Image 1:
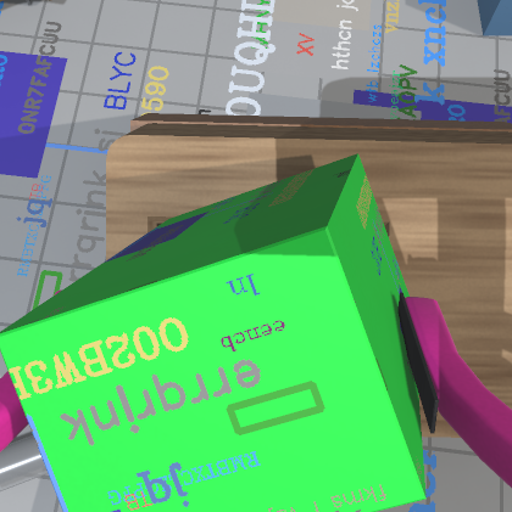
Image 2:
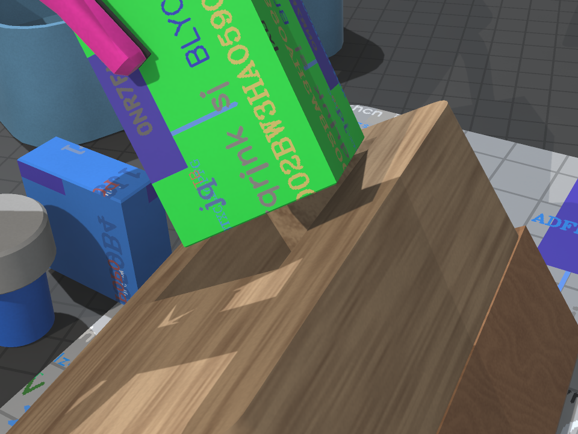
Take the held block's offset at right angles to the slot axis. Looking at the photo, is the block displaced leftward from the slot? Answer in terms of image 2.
No
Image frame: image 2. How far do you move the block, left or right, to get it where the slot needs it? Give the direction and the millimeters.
8.7 mm left
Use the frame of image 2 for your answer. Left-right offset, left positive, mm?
-8.7 mm
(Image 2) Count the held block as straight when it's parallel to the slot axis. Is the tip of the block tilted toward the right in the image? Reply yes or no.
no
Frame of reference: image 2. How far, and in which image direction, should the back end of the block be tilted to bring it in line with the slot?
6° to the left
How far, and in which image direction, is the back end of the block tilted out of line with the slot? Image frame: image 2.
6° to the right
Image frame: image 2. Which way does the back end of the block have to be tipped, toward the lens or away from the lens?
Toward the lens
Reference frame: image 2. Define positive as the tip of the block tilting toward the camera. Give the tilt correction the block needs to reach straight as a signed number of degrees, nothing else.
-8
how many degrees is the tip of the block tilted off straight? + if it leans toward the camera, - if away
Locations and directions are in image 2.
+8°
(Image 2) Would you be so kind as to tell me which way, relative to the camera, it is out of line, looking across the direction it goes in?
Toward the camera
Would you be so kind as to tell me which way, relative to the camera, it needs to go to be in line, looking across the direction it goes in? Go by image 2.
Away from the camera
